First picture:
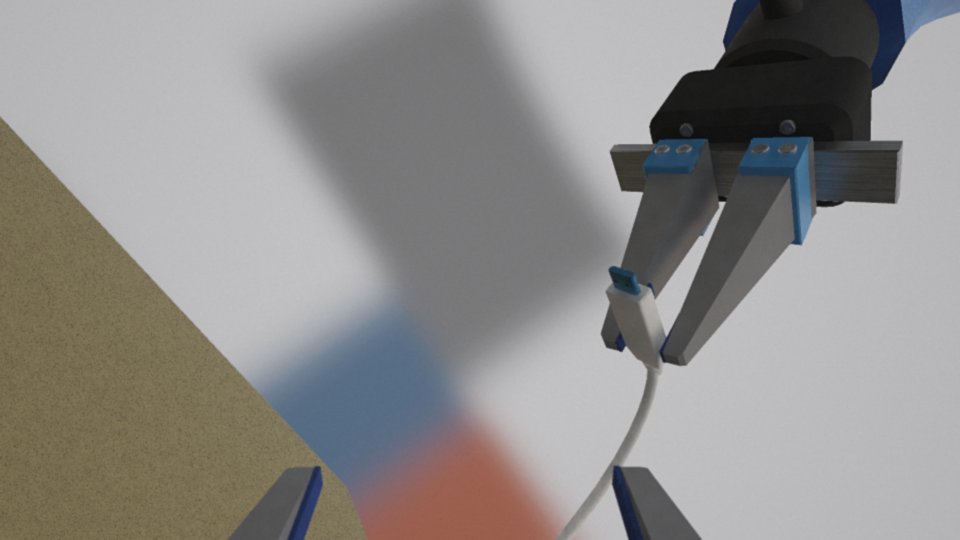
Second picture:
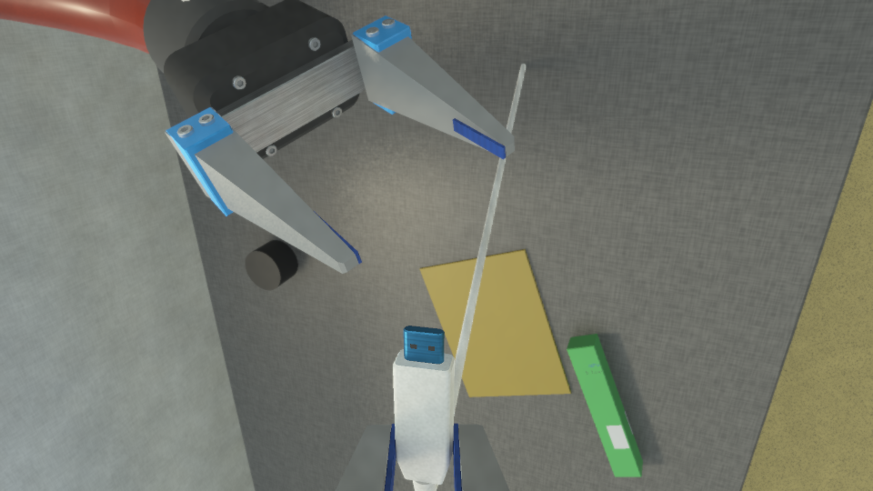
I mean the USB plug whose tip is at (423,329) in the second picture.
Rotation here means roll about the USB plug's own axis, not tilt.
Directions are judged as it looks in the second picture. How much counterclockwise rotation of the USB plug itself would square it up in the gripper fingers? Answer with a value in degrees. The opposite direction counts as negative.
11
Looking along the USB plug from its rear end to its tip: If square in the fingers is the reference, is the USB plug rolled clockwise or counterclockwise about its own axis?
counterclockwise
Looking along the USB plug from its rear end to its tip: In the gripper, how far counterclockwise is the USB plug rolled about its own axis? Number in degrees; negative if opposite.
11
